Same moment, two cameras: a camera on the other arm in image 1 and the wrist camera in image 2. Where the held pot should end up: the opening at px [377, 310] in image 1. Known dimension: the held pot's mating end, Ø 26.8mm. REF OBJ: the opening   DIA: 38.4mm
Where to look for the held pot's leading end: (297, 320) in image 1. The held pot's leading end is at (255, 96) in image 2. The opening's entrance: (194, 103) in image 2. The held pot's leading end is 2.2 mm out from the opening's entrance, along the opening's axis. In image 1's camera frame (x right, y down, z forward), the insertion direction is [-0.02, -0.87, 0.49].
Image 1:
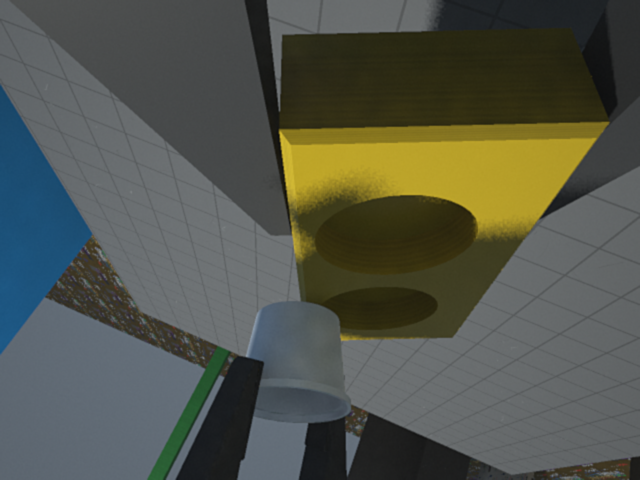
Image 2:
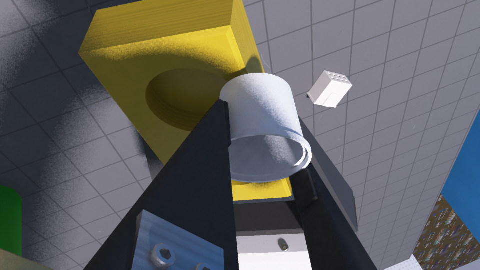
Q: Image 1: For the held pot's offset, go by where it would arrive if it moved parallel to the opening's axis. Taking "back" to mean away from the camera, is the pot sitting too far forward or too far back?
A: too far back
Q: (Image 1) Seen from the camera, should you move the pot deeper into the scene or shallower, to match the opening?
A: Shallower
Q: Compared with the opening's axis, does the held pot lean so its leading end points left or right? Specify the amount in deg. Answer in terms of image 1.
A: right, 4 degrees
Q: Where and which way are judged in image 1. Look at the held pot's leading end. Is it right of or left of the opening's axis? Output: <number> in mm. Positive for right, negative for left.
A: -25.7
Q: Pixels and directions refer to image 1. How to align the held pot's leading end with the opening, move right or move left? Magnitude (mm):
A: right, 25.7 mm
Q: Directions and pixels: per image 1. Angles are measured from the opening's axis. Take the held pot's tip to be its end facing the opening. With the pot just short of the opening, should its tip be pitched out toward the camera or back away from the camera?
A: Out toward the camera
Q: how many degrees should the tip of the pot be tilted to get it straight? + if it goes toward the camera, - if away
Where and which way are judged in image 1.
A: +6°
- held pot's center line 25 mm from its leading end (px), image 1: (291, 398)
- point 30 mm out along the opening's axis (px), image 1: (385, 407)
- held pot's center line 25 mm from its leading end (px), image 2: (259, 155)
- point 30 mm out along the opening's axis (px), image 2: (182, 167)
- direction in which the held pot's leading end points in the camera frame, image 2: [-0.03, -0.85, 0.52]
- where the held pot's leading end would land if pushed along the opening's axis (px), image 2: (256, 91)
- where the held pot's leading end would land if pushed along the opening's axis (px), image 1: (298, 314)
